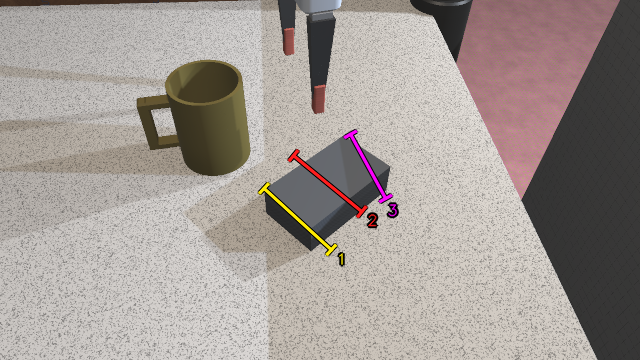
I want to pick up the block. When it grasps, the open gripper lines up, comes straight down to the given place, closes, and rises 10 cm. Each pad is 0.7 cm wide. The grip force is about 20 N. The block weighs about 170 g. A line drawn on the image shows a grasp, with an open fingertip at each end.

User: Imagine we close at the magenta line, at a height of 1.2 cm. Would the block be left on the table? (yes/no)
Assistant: yes

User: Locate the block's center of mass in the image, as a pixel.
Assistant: [328, 189]
